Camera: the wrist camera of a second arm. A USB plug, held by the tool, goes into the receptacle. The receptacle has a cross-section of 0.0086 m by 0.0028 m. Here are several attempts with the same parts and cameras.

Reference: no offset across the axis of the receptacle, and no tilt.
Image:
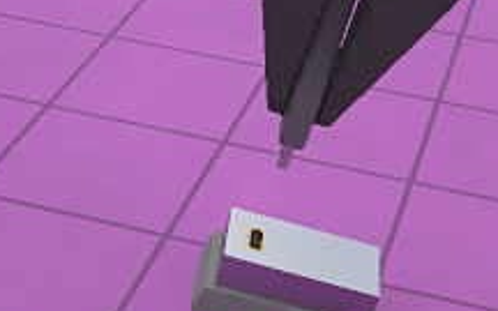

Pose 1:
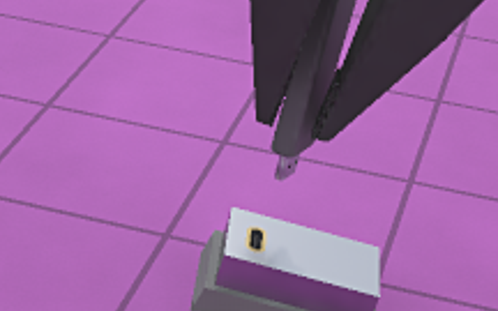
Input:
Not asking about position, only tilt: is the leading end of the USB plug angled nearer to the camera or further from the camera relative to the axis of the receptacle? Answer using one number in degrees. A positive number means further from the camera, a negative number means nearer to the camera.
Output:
-5
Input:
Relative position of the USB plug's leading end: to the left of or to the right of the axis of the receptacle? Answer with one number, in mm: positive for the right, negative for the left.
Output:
1.3
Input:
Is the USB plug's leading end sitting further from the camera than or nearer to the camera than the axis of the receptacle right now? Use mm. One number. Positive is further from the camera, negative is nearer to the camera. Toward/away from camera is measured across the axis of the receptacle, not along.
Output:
11.0
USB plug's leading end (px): (284,175)
